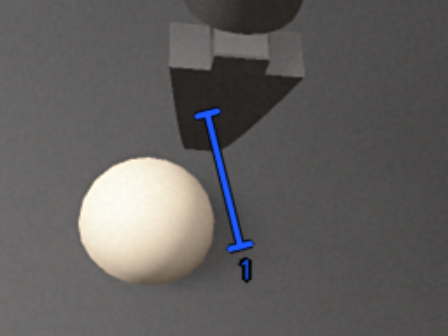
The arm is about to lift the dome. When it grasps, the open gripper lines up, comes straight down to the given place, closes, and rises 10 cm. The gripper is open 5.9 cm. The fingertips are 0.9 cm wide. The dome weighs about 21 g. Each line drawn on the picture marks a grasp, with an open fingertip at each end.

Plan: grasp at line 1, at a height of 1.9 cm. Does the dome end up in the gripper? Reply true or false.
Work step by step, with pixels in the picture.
Open fingertips: (207, 113) and (240, 246)
Way in: clear.
Between the pads: nothing. They close 0.5 cm to the side of it.
Answer: false
